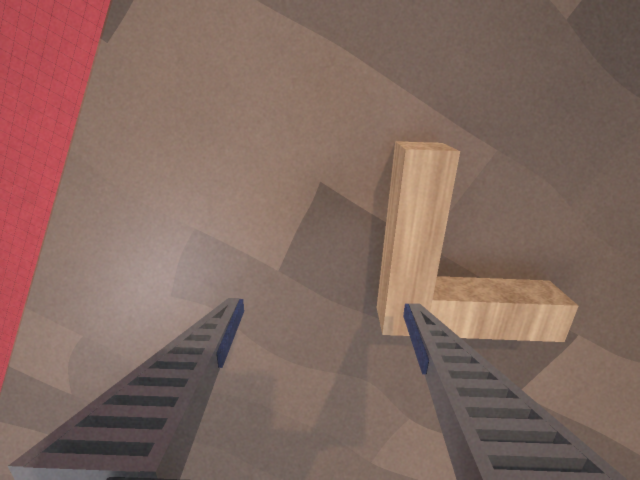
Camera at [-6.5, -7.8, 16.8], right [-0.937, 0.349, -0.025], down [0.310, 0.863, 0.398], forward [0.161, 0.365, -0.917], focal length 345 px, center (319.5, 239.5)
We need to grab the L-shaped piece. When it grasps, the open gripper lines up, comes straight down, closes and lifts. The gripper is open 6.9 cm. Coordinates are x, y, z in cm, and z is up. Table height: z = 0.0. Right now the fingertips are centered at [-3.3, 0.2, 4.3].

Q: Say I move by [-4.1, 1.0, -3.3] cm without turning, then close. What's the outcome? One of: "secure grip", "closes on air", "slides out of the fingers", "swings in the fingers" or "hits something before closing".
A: secure grip

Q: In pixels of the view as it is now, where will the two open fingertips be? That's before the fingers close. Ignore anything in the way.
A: [340, 260] and [475, 264]

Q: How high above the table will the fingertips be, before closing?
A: 1.0 cm
